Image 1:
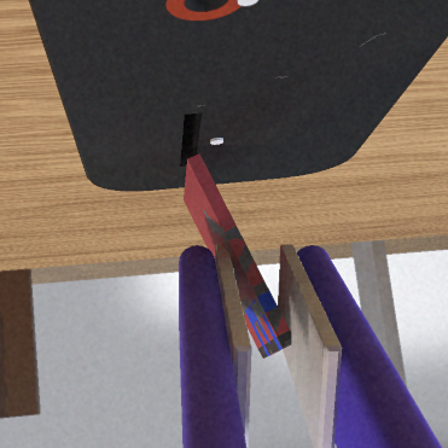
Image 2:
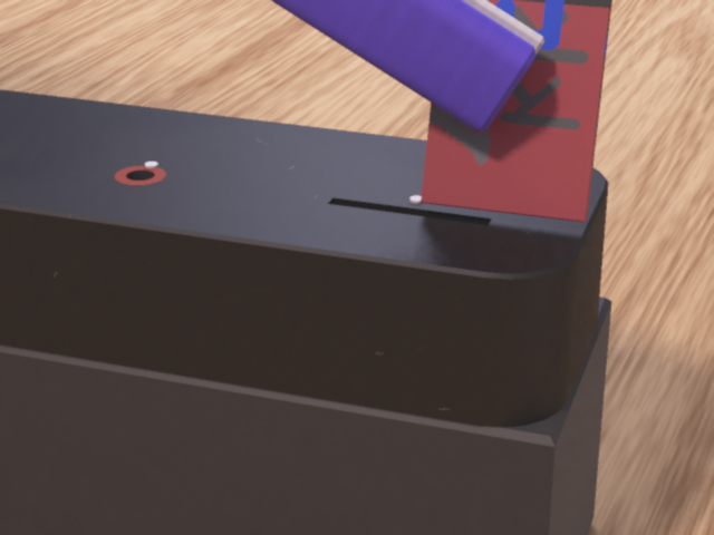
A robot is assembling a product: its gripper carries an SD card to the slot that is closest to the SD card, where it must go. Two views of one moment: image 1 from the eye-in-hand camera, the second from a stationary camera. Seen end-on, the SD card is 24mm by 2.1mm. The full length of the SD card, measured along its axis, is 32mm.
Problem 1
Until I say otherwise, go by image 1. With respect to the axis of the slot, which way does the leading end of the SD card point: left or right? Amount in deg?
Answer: Left, 20.0 degrees

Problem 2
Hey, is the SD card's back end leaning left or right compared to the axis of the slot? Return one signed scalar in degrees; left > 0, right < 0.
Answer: -20.0

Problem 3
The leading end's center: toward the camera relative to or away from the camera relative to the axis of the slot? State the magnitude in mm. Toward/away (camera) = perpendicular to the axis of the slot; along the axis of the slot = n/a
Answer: Away, 13.9 mm

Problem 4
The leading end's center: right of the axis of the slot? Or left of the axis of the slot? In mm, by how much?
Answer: Left, 0.6 mm

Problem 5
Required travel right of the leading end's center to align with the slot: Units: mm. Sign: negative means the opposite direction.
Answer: 0.6

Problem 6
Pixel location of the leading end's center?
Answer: x=190, y=177

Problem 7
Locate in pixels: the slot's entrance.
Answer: x=190, y=142

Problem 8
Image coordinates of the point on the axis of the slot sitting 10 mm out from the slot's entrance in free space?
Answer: x=197, y=206

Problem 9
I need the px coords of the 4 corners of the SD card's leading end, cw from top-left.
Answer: x=186, y=158, x=199, y=152, x=193, y=194, x=182, y=199

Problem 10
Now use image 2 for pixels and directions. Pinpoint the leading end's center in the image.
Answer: x=502, y=212

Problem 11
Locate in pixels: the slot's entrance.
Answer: x=408, y=211

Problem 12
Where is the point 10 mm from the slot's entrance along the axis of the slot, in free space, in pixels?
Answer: x=410, y=147

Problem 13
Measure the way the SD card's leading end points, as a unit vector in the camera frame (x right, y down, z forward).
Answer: [-0.10, 0.99, 0.11]

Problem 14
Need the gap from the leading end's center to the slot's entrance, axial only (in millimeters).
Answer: 1.6 mm

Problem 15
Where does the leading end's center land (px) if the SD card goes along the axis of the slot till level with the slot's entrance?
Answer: x=502, y=222

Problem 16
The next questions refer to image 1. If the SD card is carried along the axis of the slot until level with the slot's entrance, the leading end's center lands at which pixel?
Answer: x=189, y=168

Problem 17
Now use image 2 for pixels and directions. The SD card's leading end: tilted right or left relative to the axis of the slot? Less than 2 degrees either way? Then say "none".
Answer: Left

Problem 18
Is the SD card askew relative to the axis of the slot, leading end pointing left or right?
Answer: Left

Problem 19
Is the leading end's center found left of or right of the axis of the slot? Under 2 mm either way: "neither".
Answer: Right

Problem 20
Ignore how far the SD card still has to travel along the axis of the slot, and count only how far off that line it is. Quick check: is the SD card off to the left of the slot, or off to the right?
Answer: It's off to the right.
